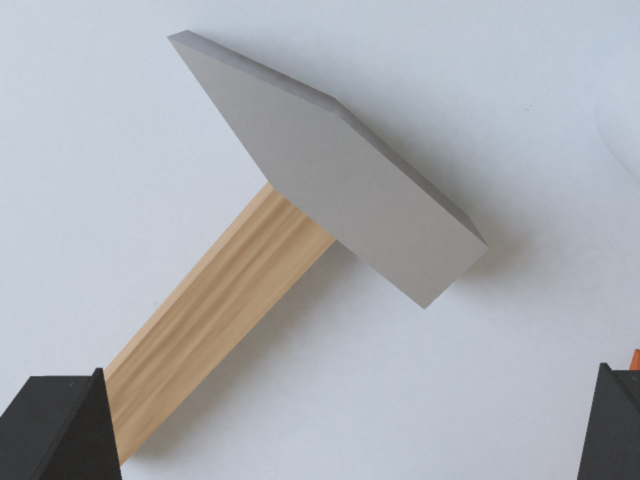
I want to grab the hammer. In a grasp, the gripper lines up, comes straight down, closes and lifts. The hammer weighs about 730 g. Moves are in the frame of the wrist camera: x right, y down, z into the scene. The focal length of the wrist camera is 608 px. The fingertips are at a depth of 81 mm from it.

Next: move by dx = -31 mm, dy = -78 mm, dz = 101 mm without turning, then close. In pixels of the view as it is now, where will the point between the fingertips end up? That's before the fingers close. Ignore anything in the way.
(231, 65)

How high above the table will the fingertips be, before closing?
25 mm

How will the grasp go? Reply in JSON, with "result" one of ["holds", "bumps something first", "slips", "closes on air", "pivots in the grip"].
{"result": "pivots in the grip"}
